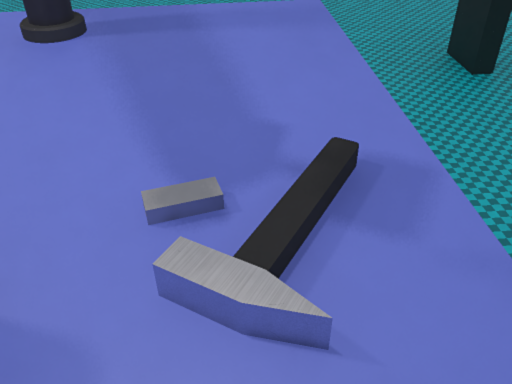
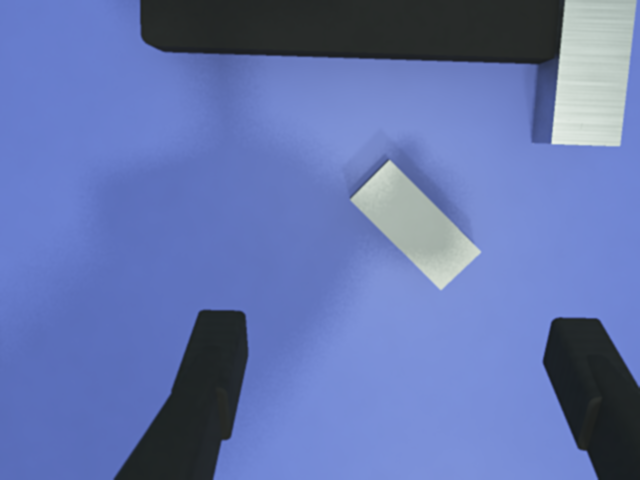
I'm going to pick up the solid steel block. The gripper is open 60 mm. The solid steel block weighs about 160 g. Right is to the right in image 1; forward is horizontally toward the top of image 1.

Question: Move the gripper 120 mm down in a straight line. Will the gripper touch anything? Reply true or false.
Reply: false
